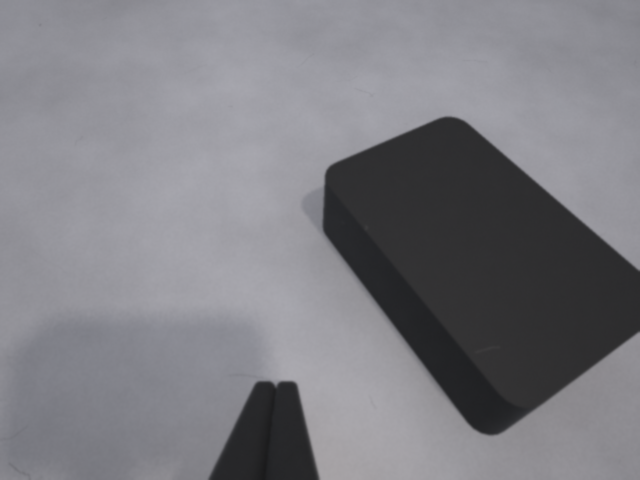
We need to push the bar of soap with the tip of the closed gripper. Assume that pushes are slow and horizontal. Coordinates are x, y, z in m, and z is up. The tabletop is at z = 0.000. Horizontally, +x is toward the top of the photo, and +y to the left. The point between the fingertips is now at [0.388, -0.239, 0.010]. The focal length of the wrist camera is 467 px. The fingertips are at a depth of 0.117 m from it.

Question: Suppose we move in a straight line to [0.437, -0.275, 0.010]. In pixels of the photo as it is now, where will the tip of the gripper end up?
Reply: [402, 239]

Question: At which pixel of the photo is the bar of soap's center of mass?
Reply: [467, 255]

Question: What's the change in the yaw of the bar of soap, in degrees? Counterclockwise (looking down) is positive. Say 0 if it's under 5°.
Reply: -20

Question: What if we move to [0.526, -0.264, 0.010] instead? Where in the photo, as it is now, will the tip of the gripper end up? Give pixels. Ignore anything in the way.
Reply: [354, 65]
